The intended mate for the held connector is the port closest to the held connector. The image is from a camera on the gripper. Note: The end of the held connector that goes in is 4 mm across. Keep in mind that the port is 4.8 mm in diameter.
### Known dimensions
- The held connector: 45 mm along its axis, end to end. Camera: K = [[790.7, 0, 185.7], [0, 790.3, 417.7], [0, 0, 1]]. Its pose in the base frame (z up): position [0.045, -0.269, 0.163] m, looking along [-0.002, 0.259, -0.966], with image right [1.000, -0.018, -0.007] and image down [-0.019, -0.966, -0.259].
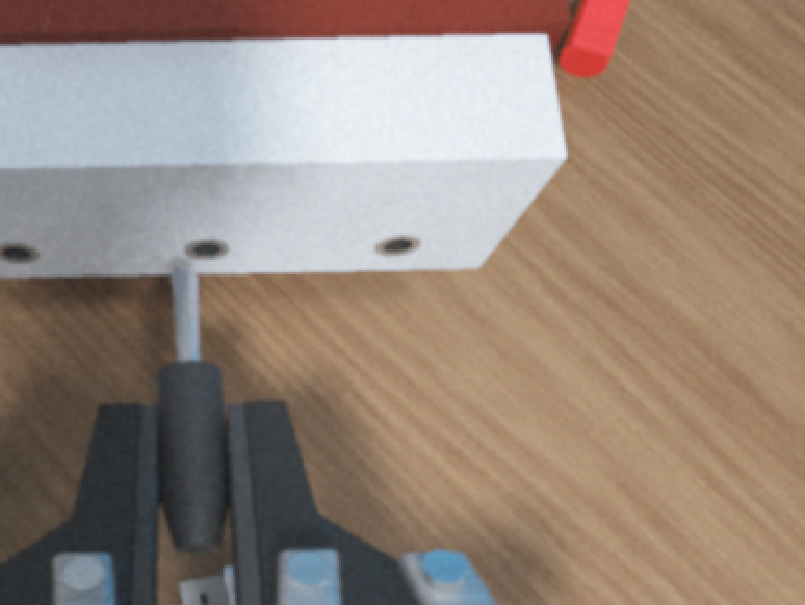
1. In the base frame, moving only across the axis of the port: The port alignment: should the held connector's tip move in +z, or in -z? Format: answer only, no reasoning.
-z
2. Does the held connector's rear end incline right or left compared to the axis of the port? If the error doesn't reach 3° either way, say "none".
none
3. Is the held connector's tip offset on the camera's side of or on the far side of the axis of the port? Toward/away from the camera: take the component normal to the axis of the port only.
Camera's side
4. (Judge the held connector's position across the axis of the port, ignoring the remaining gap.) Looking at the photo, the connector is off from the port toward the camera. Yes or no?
Yes
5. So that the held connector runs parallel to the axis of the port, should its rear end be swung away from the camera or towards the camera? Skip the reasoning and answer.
Away
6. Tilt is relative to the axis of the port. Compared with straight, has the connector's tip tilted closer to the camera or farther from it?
Farther from the camera.
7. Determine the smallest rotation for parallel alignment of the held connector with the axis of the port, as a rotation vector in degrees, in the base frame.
[6, 0, -1]
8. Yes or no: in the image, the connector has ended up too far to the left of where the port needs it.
Yes
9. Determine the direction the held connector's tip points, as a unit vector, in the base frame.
[-0.03, 0.99, -0.10]
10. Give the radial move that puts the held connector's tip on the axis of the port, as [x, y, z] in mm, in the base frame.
[3.8, 0.0, -3.7]
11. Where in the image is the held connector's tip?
(184, 270)
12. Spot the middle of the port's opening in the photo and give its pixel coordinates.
(206, 249)
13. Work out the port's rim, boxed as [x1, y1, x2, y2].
[192, 242, 221, 256]
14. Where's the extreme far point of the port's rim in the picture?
(206, 256)
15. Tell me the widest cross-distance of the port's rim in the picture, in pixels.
29
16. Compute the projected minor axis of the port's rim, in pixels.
13
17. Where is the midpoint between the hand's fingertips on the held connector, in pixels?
(192, 430)
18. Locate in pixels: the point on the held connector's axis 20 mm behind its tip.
(189, 386)
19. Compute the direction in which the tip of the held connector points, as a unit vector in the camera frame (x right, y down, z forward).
[-0.04, -0.93, 0.35]
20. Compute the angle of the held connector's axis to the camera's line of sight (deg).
59
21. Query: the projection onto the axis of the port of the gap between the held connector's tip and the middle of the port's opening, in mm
5
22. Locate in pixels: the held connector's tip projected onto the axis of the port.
(207, 279)
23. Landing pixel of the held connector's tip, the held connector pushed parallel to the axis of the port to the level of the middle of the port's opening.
(183, 239)
